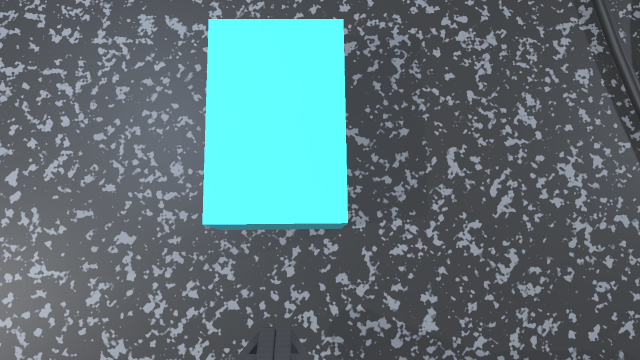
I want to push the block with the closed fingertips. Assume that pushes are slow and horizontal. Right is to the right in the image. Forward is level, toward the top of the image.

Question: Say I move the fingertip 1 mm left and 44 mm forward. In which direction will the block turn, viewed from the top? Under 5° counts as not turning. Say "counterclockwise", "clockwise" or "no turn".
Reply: no turn
